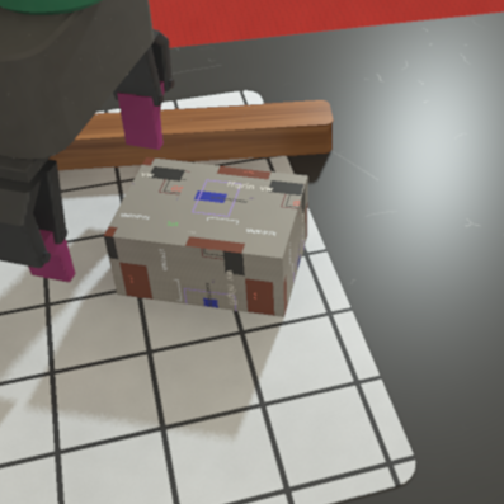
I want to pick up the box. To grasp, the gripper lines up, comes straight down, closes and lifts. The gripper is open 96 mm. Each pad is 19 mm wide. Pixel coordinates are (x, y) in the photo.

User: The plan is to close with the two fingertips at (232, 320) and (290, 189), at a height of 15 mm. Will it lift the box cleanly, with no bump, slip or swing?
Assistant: Yes.
